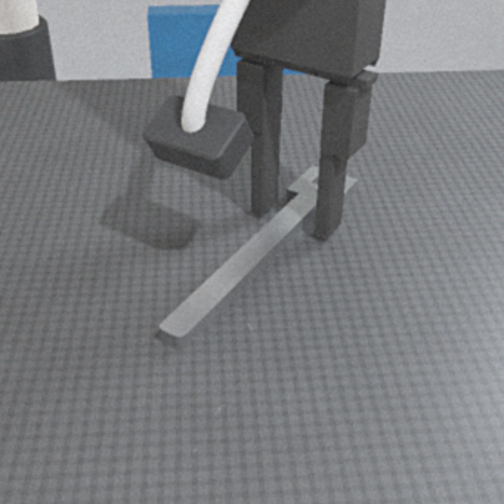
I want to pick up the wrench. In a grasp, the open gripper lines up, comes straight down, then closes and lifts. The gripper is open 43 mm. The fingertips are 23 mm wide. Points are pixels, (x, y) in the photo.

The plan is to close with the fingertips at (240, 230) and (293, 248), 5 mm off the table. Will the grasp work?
Yes
